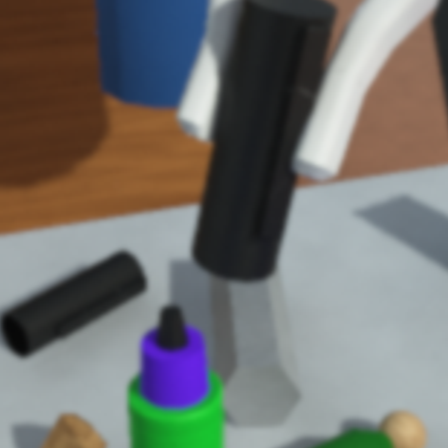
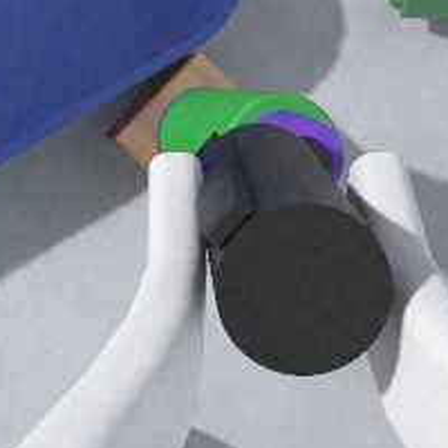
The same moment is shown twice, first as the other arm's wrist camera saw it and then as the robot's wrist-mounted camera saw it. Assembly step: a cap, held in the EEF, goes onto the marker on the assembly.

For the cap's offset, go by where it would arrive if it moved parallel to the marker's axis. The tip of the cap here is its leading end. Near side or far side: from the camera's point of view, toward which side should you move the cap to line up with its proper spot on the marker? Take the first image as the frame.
Far side

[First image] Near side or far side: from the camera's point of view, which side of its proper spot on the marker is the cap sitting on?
Near side

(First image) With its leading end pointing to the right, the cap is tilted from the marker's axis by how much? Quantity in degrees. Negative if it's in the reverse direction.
-12.3

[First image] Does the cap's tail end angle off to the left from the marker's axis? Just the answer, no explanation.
No

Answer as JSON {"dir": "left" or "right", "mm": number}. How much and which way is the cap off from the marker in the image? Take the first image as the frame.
{"dir": "right", "mm": 12.2}

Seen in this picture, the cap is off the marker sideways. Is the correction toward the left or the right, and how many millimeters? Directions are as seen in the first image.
Toward the left, 12.2 mm

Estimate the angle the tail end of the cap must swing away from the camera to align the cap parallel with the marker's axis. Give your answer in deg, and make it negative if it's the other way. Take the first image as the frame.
-0.7
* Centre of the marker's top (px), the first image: x=170, y=310
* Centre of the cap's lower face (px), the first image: x=233, y=259
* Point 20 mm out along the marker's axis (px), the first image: x=166, y=219
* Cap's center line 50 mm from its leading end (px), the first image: x=288, y=8
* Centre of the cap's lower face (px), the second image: x=258, y=183
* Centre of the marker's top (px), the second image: x=319, y=162
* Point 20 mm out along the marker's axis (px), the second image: x=369, y=173
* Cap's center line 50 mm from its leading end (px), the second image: x=302, y=285
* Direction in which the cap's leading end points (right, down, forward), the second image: [0.00, -0.12, 0.99]
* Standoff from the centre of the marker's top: 13.0 mm
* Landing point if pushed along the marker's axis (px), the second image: x=233, y=175
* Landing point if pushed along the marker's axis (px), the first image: x=234, y=319
